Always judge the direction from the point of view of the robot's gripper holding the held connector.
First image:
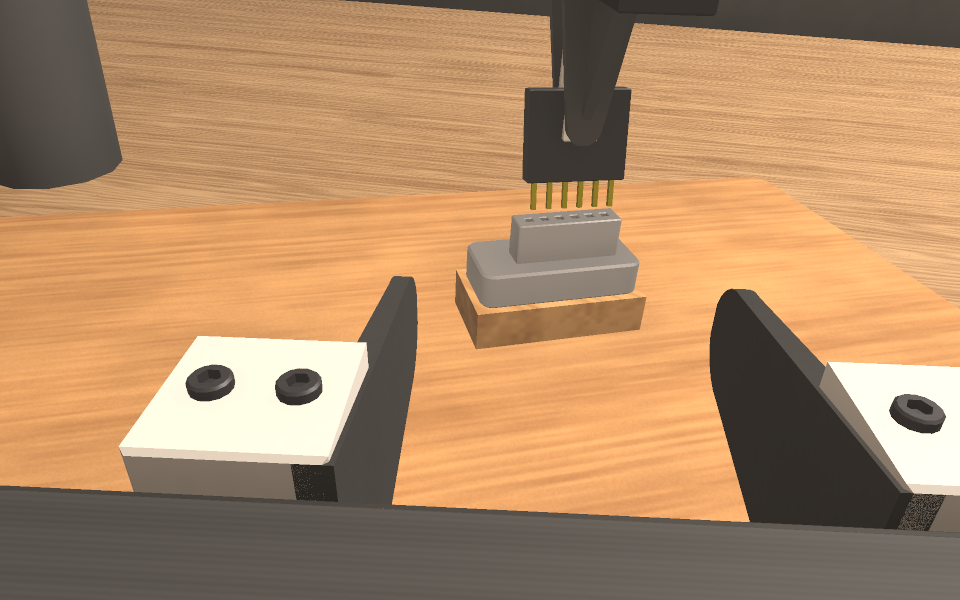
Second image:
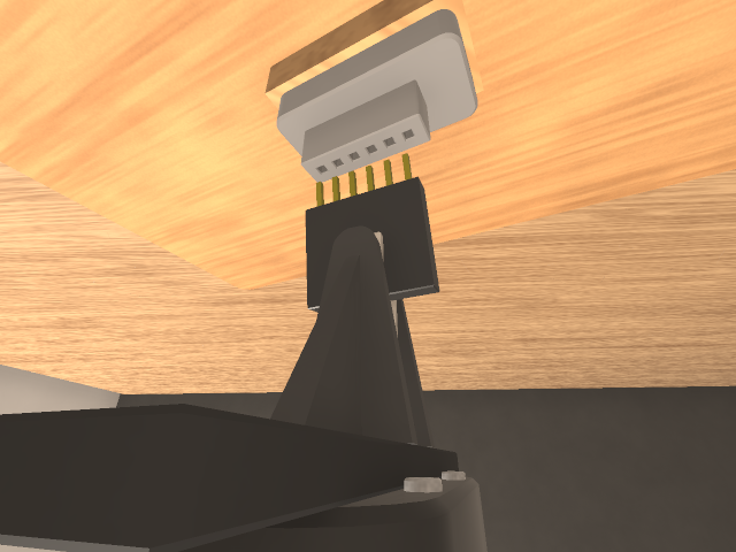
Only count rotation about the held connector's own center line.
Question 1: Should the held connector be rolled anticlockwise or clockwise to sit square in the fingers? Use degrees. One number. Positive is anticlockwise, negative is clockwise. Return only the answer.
-4
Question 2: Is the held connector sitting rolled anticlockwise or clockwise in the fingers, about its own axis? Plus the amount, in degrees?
4 degrees anticlockwise
